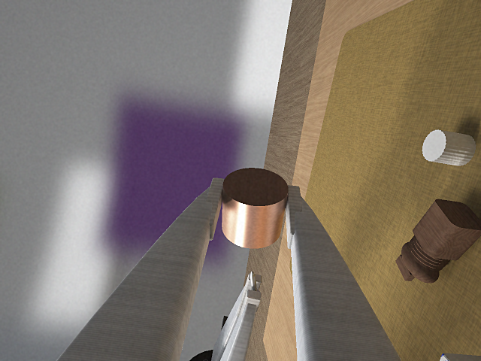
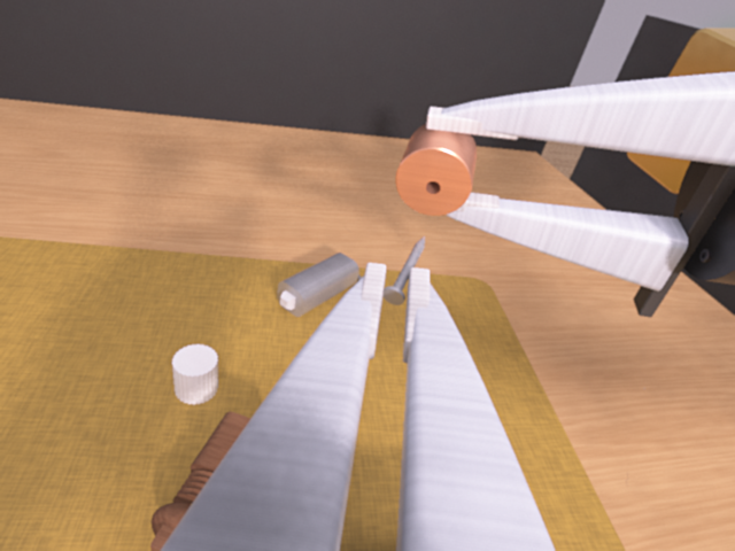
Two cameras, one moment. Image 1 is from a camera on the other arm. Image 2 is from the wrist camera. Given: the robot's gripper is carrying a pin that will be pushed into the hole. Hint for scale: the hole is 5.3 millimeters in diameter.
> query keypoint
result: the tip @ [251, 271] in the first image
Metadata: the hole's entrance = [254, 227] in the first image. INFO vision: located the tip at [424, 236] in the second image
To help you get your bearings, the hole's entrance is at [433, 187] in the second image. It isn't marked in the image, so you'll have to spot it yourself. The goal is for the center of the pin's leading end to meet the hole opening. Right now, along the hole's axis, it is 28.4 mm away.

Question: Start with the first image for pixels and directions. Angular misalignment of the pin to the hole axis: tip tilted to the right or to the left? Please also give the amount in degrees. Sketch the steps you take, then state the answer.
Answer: Tip at [251, 271]
20 mm back along its center line: [254, 289]
If it were straight, that would be at [249, 295]
The difference has a component of 4.7 px to the right
At about 1.84 px/mm, that's 4.7 / 1.84 = 2.6 mm
Its tail end leans asin(2.6 / 20) = 7° that way, so its tip points to the left
So: Left, 7°
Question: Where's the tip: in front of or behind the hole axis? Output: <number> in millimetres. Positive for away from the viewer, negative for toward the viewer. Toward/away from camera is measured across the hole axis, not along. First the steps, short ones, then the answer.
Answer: The first image: tip at [251, 271], hole at [254, 227]
The second image: tip at [424, 236], hole at [433, 187]
Let g be the gap along the axis, d the offset away from the first image's camera, and s the offset to the right in the first image
s ≈ 1.1 mm
In the first image it looks 21.6 mm out along the axis: 0.73 g - 0.68 d = 21.6
In the second image it looks 1.4 mm across the axis (right is positive): -0.99 d + 0.12 s = 1.4
Solving: g = 28.4 mm, d = -1.3 mm
So: -1.3
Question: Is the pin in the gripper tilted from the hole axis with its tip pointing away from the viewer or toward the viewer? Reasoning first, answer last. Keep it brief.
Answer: Tip at [251, 271]
20 mm back along its center line: [254, 289]
If it were straight, that would be at [249, 295]
The difference has a component of 5.5 px away from the viewer
At about 1.58 px/mm, that's 5.5 / 1.58 = 3.5 mm
Its tail end leans asin(3.5 / 20) = 10° that way, so its tip points toward the viewer
So: Toward
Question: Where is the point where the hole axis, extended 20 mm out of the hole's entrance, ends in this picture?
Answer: [251, 257]
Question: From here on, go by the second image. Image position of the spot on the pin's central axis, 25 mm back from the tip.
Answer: [394, 293]
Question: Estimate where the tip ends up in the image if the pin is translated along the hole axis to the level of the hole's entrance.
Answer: [436, 190]
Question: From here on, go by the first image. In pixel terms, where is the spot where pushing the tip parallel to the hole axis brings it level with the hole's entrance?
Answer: [256, 230]
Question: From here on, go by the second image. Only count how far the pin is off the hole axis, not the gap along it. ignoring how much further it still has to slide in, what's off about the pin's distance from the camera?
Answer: it's too far
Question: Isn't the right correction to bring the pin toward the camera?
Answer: Yes
